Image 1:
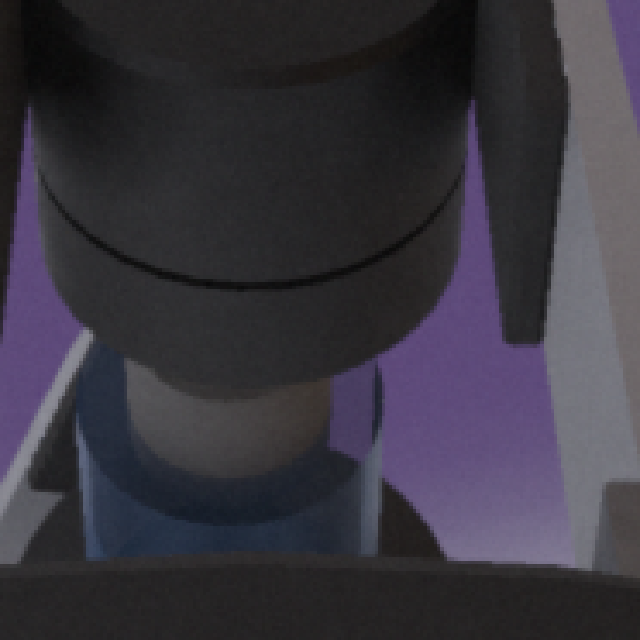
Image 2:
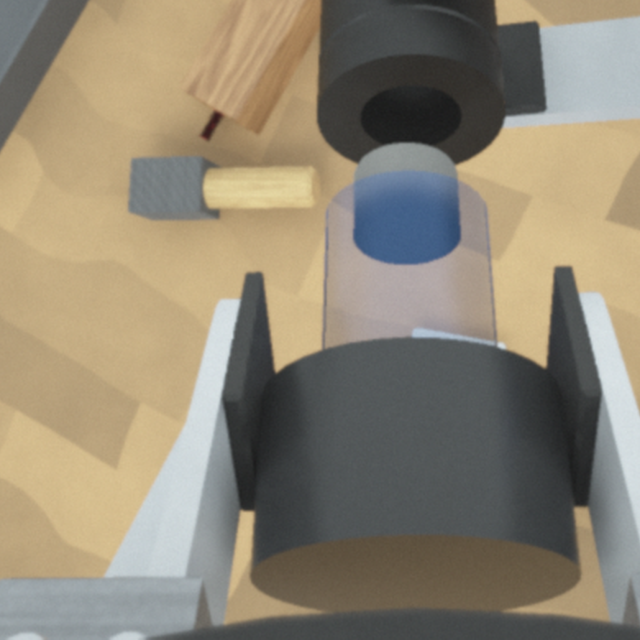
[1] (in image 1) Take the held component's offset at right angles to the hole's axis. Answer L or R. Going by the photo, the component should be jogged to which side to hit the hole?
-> R
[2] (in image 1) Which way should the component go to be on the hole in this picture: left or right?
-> right
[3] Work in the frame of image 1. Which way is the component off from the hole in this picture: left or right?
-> left
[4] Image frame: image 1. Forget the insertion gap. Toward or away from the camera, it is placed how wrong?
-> Too far away from the camera
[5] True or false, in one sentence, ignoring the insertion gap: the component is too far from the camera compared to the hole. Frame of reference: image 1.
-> True, it is too far from the camera.
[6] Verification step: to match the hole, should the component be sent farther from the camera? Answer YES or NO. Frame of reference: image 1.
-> NO
